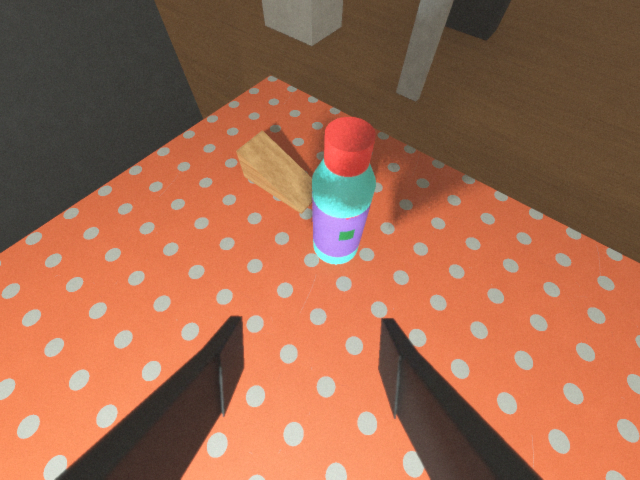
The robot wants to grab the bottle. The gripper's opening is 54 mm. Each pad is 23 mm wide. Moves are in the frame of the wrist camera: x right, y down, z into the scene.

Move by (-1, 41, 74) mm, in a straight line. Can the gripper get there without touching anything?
Yes

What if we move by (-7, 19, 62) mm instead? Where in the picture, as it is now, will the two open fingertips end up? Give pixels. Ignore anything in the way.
(260, 335) and (346, 337)

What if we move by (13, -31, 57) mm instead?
(291, 256) and (381, 257)

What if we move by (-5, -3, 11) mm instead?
(239, 325) and (362, 327)

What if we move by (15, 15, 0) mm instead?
(281, 380) and (417, 382)
